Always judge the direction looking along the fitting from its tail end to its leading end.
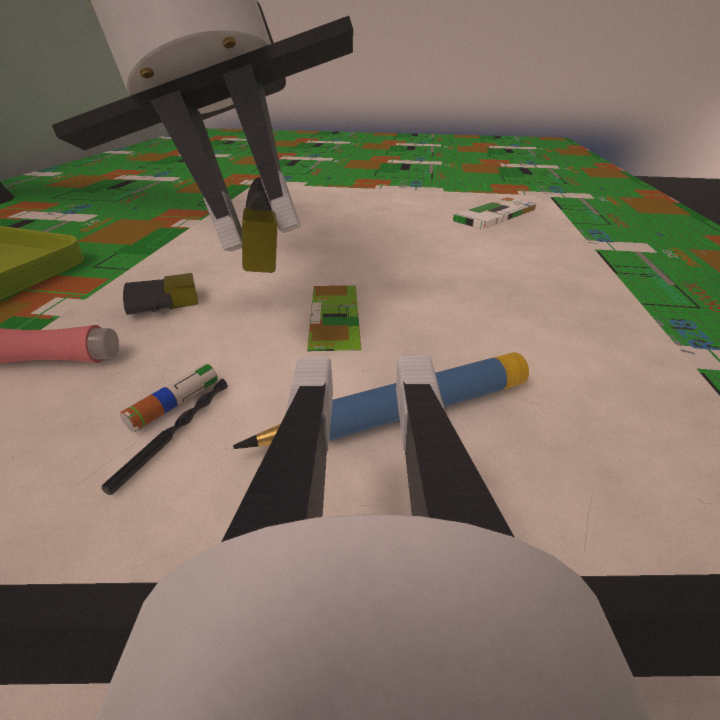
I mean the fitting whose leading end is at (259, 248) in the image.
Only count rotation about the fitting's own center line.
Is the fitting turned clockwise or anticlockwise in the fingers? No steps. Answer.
Anticlockwise
